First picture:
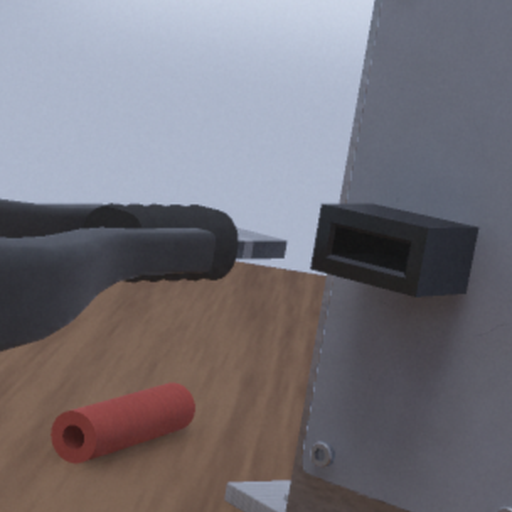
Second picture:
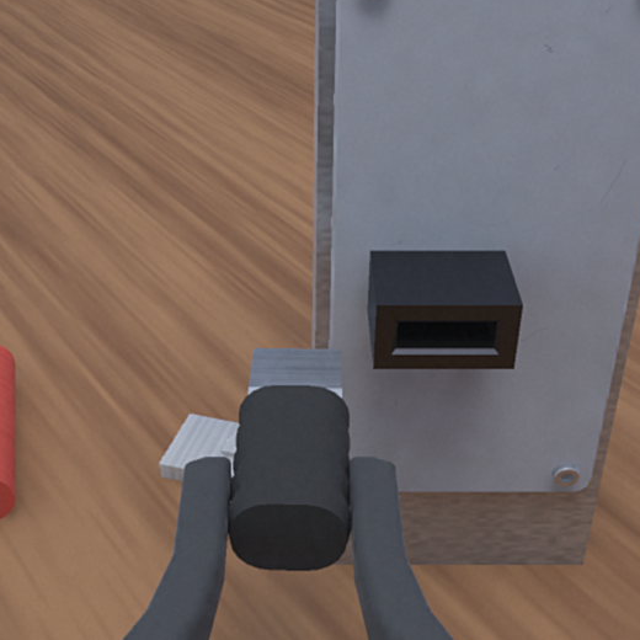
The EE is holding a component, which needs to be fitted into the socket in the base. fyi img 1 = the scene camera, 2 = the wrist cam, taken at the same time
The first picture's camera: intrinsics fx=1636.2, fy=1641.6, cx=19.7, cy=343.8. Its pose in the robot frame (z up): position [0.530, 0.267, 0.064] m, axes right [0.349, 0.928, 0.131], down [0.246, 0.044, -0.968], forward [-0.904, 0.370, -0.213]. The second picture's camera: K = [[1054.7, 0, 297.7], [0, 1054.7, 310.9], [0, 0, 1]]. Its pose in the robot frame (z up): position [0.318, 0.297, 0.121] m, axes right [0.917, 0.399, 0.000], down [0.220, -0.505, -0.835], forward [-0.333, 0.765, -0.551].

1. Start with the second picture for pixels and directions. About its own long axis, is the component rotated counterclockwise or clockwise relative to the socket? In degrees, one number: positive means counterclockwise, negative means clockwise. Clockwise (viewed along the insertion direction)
0
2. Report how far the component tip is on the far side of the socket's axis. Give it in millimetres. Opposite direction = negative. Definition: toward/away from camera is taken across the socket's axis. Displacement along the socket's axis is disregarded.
+0.6
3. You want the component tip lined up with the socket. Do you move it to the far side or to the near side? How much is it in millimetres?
near side, 0.6 mm
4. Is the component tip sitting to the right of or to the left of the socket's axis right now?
left
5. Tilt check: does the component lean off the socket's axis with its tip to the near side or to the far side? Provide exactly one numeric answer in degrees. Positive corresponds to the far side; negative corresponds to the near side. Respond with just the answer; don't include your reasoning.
0
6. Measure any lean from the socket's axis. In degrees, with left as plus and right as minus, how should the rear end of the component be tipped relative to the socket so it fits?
-2°
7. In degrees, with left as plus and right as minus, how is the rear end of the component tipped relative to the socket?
+2°
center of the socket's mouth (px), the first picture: (367,249)
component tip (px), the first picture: (258,242)
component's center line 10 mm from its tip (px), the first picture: (224,242)
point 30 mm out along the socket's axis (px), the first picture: (265,252)
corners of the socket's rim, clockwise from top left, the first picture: (333,226), (407,244), (402,273), (328,254)
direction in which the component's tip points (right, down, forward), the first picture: [0.73, -0.05, 0.68]
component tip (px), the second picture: (297,357)
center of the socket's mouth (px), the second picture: (446,337)
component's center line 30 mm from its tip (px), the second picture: (290,486)
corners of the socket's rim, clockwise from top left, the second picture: (397,324), (498,324), (494,351), (396,351)
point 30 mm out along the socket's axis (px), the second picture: (473,465)
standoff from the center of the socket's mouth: 0.3 mm
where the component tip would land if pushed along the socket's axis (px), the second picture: (297,355)
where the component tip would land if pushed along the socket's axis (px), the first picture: (259,241)
